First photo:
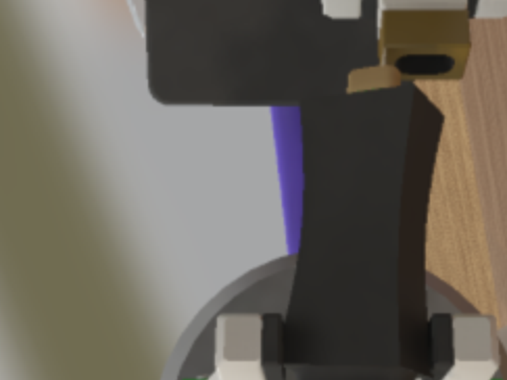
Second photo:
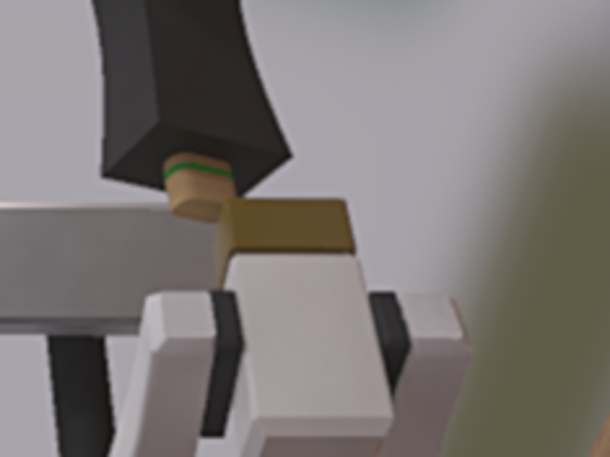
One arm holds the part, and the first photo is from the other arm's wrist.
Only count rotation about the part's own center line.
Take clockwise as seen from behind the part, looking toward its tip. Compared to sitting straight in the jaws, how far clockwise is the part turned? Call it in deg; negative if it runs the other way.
-28
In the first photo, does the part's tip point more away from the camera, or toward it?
Away
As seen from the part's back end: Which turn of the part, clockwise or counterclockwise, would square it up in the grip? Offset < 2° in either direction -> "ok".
Clockwise
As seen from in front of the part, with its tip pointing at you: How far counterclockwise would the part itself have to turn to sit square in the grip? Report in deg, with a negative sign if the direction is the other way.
28
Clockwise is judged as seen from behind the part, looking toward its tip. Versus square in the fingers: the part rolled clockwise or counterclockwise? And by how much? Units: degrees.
Counterclockwise, 28°
